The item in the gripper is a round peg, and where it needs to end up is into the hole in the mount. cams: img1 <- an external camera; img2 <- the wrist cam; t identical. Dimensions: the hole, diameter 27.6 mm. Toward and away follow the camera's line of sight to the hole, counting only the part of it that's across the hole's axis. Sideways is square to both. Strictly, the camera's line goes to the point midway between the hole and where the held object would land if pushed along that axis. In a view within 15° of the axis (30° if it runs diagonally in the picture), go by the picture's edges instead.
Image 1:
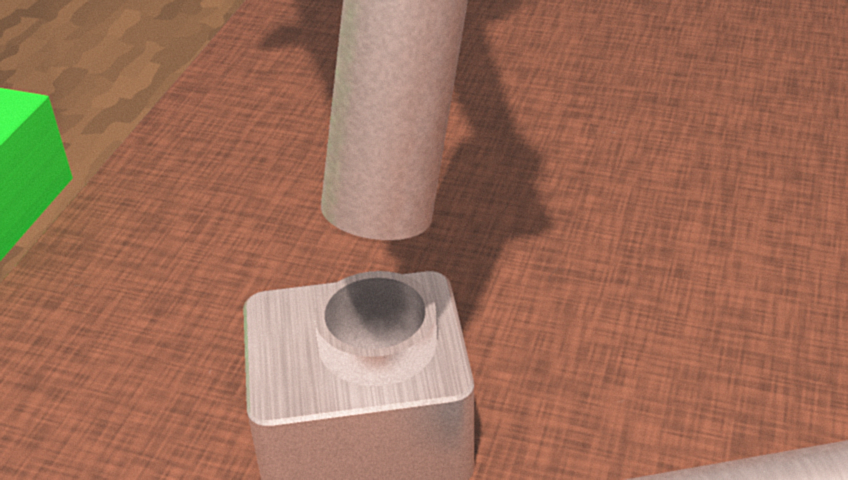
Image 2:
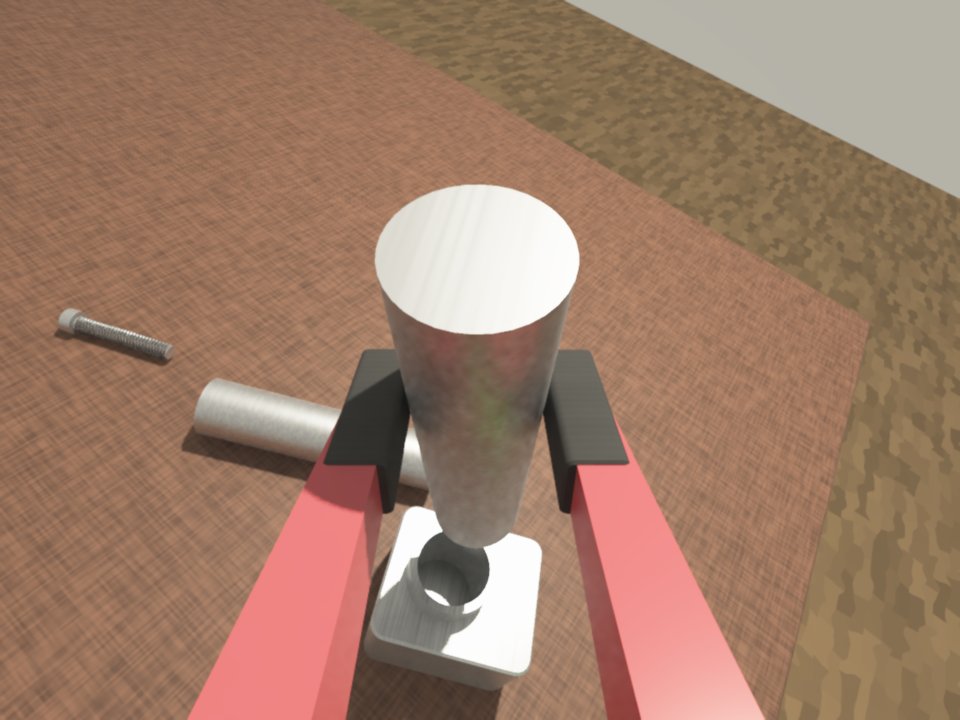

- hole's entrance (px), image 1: [375, 312]
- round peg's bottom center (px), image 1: [376, 211]
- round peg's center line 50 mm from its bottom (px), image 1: [403, 15]
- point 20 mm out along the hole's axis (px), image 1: [370, 257]
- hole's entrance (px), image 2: [454, 566]
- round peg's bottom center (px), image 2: [476, 504]
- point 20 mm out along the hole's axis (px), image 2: [465, 547]
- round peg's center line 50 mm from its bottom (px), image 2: [476, 441]
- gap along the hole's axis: 40.1 mm
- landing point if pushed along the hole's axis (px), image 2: [452, 548]
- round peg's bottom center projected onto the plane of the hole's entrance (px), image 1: [385, 327]
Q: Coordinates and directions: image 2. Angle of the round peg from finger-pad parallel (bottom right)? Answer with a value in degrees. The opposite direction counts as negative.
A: 0
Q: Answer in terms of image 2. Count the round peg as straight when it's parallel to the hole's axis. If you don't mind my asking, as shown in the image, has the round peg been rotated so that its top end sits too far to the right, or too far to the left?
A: Its top end sits 8° too far to the left.
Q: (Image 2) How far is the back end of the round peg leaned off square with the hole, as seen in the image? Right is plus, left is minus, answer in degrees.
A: -8°
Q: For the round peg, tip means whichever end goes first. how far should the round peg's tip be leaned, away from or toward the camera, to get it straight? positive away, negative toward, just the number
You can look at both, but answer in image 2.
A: -13°
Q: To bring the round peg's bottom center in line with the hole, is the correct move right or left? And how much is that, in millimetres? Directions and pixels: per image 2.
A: right, 3.9 mm
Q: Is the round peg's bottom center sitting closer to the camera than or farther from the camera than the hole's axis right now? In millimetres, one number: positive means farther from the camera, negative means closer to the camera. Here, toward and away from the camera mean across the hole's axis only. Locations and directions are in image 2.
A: 5.3
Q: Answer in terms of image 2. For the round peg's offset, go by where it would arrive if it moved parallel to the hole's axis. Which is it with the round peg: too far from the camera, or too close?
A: Too far from the camera, 5.3 mm.
